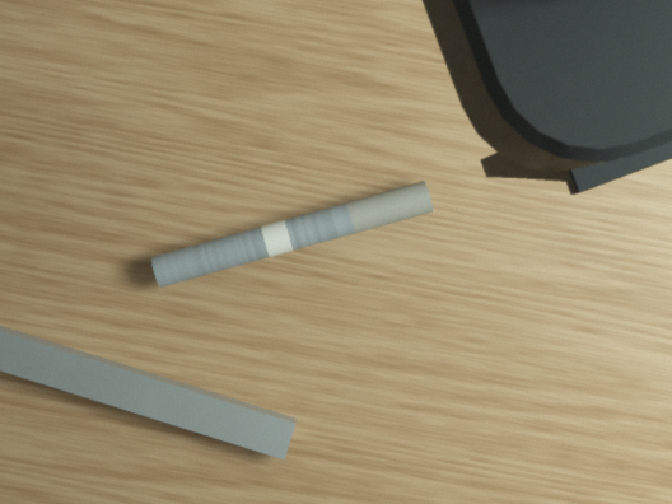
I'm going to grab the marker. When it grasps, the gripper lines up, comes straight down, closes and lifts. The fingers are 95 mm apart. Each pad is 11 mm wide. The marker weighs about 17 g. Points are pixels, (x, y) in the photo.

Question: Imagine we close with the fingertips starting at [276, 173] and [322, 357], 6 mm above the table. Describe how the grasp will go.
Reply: It's held firmly, and lifts cleanly.
